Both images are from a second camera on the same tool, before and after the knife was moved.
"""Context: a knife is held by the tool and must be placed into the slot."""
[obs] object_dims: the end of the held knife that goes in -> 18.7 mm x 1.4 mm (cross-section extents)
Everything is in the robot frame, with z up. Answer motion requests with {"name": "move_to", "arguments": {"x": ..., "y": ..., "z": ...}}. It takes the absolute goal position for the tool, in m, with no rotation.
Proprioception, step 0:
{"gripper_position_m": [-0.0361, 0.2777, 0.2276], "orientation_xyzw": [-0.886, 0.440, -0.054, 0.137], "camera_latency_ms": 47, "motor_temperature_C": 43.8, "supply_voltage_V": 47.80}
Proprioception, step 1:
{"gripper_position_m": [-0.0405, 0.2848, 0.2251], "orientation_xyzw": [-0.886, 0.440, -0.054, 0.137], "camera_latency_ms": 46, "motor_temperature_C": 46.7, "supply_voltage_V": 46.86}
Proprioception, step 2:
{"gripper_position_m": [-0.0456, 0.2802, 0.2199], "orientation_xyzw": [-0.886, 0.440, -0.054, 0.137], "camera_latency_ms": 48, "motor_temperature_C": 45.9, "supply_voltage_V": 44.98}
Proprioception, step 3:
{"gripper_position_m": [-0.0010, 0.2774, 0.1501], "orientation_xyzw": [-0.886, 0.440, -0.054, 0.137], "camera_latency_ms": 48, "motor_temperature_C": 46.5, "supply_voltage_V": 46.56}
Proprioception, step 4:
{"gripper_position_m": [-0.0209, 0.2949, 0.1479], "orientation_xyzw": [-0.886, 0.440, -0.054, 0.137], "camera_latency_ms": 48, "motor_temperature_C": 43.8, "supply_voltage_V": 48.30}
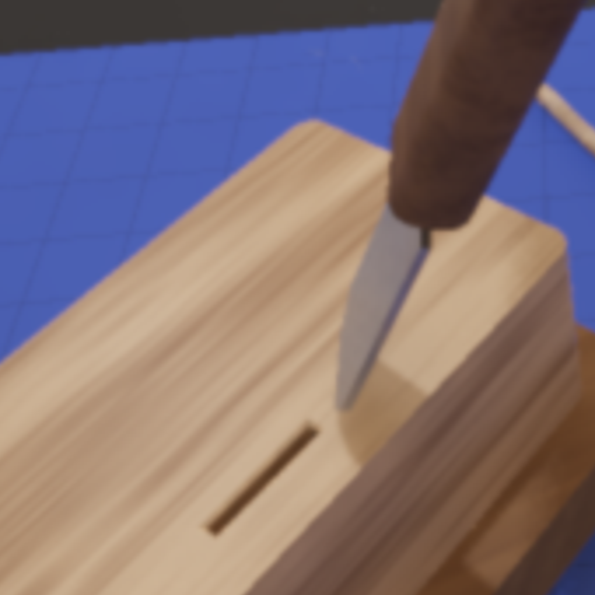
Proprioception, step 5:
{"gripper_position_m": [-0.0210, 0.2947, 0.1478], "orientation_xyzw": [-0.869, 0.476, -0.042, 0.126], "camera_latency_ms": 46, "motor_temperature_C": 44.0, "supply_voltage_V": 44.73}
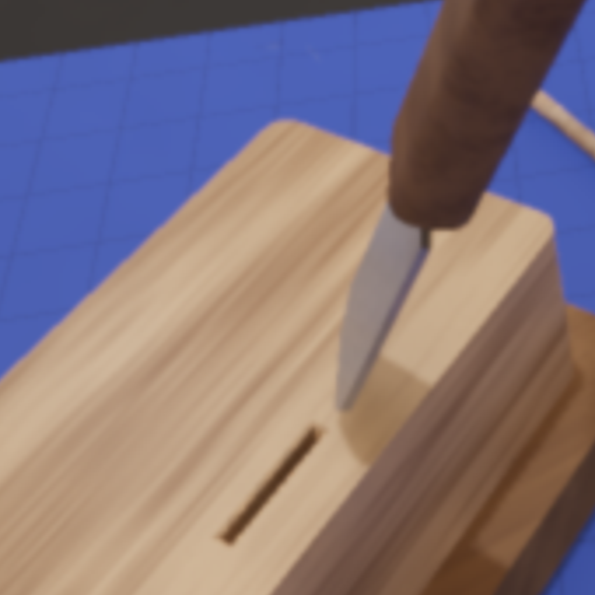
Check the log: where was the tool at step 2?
[-0.0456, 0.2802, 0.2199]
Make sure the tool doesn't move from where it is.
{"name": "move_to", "arguments": {"x": -0.0210, "y": 0.2947, "z": 0.1478}}
